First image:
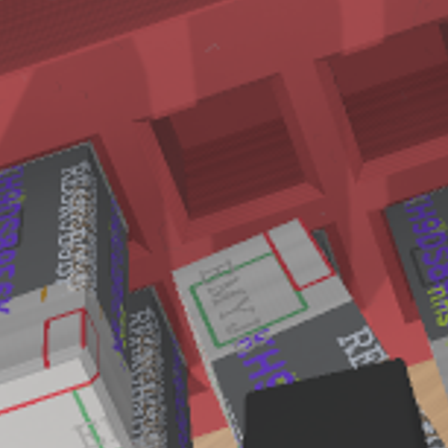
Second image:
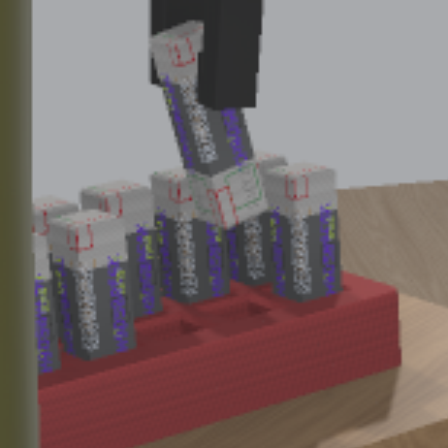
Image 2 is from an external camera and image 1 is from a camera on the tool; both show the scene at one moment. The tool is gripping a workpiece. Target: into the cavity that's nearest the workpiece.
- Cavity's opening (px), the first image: [230, 159]
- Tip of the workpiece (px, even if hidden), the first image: [252, 294]
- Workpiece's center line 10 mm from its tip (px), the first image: [280, 348]
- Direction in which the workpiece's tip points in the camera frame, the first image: [-0.30, -0.28, 0.91]
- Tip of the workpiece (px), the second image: [233, 216]
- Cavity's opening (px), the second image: [241, 306]
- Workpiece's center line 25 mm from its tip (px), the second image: [212, 136]
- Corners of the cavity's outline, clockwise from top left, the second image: [202, 307], [248, 295], [279, 306], [233, 318]
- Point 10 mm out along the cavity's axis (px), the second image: [238, 274]
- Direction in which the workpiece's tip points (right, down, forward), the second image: [0.22, 0.86, 0.46]
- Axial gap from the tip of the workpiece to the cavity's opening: 27.6 mm
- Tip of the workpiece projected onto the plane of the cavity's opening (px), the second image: [241, 306]
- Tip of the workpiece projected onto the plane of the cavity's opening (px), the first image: [230, 159]

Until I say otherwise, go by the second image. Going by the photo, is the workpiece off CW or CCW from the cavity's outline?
It's off 3° CW.

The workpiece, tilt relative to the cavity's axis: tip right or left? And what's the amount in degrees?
10° right

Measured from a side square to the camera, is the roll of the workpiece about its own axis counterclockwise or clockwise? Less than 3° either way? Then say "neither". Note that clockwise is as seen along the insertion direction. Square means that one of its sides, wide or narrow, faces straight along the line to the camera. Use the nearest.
Counterclockwise

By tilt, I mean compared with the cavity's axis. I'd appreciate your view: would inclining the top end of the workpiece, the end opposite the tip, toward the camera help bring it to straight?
No

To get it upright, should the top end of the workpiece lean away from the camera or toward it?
away
